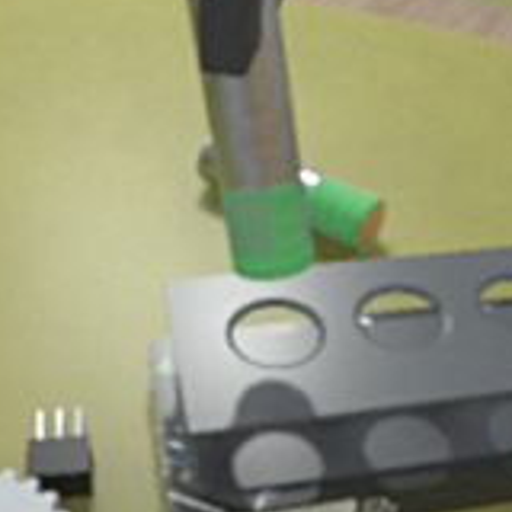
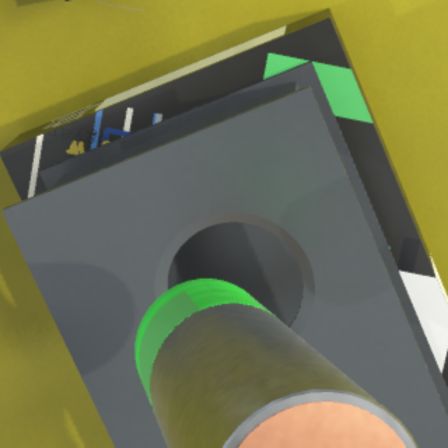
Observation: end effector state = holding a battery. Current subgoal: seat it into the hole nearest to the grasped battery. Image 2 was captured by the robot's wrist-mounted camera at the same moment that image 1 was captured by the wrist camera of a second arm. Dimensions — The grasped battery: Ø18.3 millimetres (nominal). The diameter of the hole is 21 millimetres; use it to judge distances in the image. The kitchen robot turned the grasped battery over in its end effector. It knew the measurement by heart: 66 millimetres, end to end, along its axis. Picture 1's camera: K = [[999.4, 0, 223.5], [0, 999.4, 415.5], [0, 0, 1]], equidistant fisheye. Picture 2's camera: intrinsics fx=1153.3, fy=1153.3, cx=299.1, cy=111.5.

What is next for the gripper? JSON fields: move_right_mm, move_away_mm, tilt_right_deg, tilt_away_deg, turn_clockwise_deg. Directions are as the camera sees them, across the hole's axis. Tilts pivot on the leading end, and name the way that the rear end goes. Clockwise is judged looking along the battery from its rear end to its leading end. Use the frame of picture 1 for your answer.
{"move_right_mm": 0.9, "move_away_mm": 2.2, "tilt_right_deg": 9, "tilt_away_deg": -16, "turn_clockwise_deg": 0}
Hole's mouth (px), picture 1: (276, 331)
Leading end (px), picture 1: (273, 264)
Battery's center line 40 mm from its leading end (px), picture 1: (246, 92)
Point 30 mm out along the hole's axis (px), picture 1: (278, 234)
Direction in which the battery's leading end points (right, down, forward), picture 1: [0.16, 0.83, 0.53]
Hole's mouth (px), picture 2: (234, 289)
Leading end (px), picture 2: (203, 347)
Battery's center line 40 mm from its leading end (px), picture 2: (260, 424)
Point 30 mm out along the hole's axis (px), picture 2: (216, 372)
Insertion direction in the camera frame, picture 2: [0.02, -0.20, 0.98]
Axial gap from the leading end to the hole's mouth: 23.1 mm
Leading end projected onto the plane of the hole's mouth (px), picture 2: (219, 286)
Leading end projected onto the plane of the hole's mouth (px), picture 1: (272, 338)
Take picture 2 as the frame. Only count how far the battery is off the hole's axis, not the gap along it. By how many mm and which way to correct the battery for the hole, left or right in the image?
2.4 mm right
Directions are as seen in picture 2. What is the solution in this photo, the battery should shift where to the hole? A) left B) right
B
